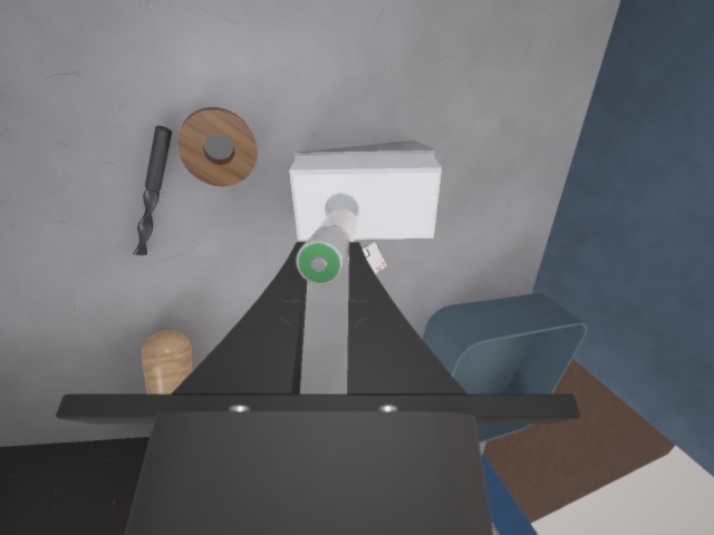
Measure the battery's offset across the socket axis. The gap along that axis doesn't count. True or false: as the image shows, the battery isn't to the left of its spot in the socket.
True
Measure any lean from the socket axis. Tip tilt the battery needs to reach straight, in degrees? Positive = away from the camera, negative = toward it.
-11°
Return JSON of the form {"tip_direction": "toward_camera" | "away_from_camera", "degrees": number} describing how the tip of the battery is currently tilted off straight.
{"tip_direction": "away_from_camera", "degrees": 11}
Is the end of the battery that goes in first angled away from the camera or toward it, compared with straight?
away
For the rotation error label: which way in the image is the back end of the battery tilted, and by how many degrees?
Left, 7°
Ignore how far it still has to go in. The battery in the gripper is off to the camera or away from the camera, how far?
To the camera, 2.3 mm.
